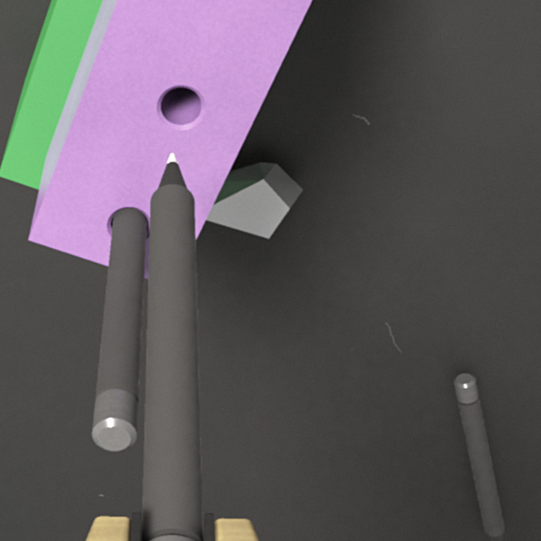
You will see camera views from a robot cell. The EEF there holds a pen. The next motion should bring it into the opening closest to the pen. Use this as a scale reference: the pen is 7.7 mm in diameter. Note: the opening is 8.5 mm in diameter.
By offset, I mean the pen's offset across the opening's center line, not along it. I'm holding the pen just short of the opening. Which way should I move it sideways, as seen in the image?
Right.
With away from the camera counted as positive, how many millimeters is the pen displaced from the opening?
-3.6 mm
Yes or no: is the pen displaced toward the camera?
Yes
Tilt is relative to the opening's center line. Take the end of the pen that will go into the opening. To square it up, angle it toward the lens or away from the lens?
Away from the lens
